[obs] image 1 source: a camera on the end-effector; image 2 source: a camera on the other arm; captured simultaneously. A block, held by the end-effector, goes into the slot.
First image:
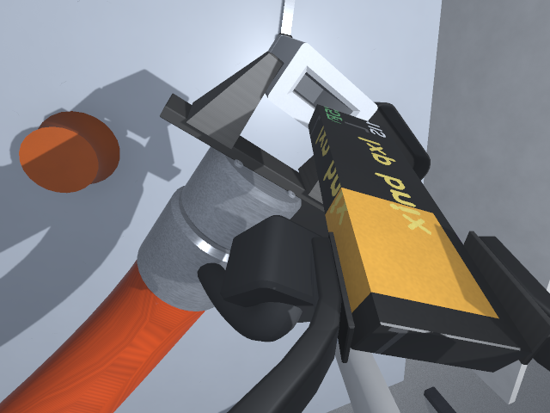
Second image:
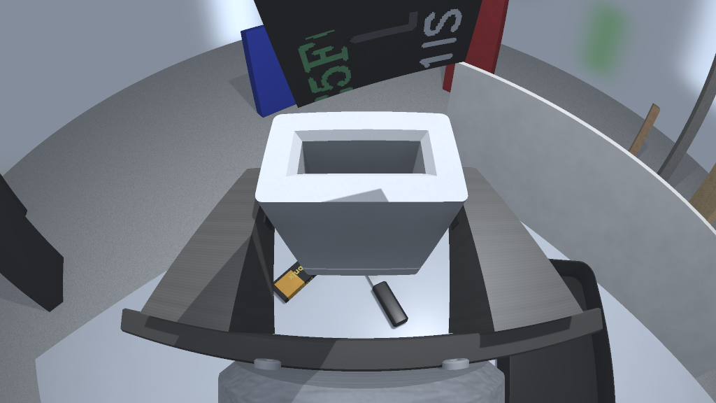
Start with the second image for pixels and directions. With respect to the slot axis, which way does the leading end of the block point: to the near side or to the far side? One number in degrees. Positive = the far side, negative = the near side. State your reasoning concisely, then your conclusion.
Leading end at (376, 62)
10 mm back along its center line: (374, 14)
If it were straight, that would be at (378, 8)
The difference has a component of 4.6 px to the near side
At about 2.46 px/mm, that's 4.6 / 2.46 = 1.9 mm
Its back end leans asin(1.9 / 10) = 11° that way, so its leading end points to the far side
Answer: 11

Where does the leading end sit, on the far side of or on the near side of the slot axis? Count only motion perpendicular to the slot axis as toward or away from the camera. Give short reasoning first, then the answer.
The second image: leading end at (376, 62), slot at (361, 150)
The first image: leading end at (346, 125), slot at (324, 103)
Let g be the gap along the axis, d the offset away from the second image's camera, and s the offset to the right in the second image
s ≈ 2.7 mm
In the second image it looks 15.0 mm out along the axis: 0.64 g + 0.77 d - 0.02 s = 15.0
In the first image it looks 1.4 mm across the axis (down is positive): -1.0 d + 0.01 s = 1.4
Solving: g = 25.2 mm, d = -1.4 mm
Answer: near side

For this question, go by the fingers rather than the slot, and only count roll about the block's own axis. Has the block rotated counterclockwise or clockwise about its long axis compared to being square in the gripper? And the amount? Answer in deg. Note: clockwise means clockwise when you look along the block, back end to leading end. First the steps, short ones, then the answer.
Across its leading end, its midline runs from (292, 89) to (451, 46)
Square in the fingers, that would run from (304, 109) to (434, 31)
So it's rolled about 20° clockwise
Answer: 20 deg clockwise

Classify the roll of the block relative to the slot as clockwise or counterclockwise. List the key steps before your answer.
Across its leading end, its midline runs from (292, 89) to (451, 46)
Matched to the slot, that would run from (291, 69) to (461, 64)
So it's rolled about 19° counterclockwise
Answer: counterclockwise
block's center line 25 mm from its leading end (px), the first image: (360, 158)
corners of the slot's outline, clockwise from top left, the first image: (307, 72), (354, 112), (340, 129), (293, 93)
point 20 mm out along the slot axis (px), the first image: (339, 115)
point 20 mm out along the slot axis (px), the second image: (361, 82)
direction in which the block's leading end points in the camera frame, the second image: [0.08, 0.32, 0.95]
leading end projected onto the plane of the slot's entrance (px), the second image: (372, 155)
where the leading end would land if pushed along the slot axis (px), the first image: (327, 108)

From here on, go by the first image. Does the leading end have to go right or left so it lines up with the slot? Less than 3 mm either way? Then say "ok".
ok

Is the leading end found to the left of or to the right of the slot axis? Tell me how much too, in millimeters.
1.3 mm right
